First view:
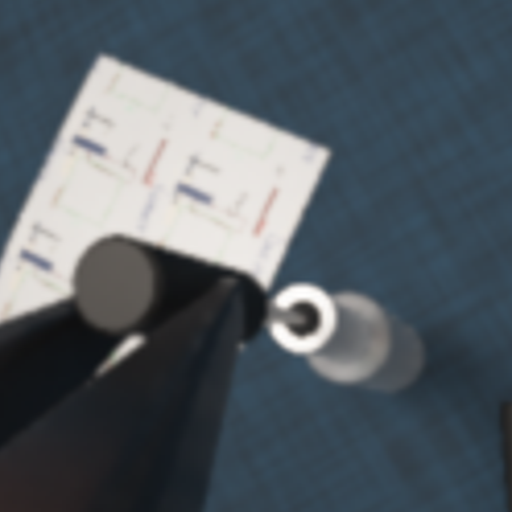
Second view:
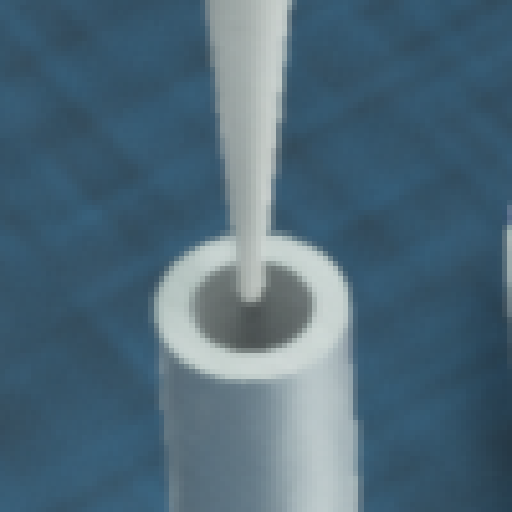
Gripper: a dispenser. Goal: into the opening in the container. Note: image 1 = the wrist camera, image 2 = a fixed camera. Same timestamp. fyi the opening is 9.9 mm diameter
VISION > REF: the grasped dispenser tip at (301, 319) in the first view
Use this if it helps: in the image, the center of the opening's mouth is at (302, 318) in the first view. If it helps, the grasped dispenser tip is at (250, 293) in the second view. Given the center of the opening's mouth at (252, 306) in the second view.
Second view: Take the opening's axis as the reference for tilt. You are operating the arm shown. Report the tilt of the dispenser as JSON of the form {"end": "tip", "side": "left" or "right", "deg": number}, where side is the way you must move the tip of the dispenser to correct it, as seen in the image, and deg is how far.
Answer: {"end": "tip", "side": "right", "deg": 2}

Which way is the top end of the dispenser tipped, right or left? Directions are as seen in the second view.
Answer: It's tipped right.

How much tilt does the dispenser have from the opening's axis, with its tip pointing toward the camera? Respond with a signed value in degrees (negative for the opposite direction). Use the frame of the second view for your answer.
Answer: +3

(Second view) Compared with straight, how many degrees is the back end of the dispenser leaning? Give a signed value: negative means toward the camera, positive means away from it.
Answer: +3°

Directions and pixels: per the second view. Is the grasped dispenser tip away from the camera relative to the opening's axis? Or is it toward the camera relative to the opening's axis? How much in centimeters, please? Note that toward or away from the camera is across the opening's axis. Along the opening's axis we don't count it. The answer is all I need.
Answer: 0.02 cm away
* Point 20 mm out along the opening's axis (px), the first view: (281, 309)
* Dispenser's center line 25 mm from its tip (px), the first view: (270, 313)
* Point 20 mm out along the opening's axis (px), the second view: (242, 133)
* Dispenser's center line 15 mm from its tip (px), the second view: (249, 155)
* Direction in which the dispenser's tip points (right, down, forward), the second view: [0.04, 0.77, 0.63]
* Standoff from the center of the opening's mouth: 0.13 cm
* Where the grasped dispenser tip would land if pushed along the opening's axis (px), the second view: (251, 304)
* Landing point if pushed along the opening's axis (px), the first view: (302, 319)

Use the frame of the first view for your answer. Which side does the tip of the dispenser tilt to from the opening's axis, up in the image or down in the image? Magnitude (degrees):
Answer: 3 degrees up

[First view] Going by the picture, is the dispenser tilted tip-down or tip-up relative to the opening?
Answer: tip-up
